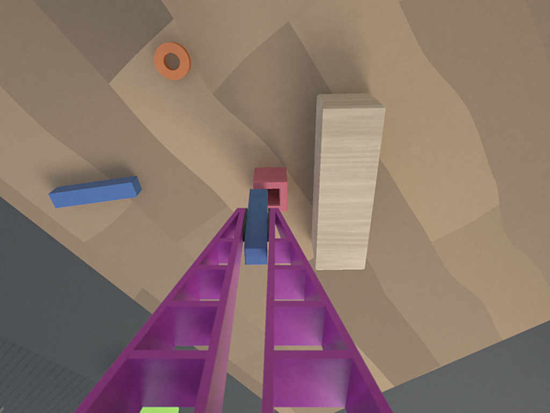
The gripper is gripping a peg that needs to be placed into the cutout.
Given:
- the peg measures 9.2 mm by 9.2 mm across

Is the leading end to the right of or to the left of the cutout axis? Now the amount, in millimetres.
6 mm left

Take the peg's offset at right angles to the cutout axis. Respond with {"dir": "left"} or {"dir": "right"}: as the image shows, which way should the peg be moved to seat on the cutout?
{"dir": "right"}

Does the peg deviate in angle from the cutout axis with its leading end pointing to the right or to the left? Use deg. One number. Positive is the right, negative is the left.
-1

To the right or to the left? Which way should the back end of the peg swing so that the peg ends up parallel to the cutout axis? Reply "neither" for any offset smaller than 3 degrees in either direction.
neither

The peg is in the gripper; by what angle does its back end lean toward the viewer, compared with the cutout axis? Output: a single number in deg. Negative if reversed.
-3

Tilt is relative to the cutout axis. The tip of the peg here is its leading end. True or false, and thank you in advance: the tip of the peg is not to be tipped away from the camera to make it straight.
False
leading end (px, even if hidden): (258, 196)
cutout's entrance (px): (270, 197)
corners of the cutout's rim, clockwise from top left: (261, 189), (279, 188), (279, 205), (261, 205)
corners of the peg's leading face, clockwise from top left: (250, 189), (266, 189), (266, 203), (251, 203)
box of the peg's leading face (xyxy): [250, 189, 266, 203]
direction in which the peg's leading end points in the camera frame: [-0.02, -0.53, 0.85]
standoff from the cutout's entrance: 1 mm
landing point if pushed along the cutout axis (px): (259, 195)
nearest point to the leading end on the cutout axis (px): (270, 198)
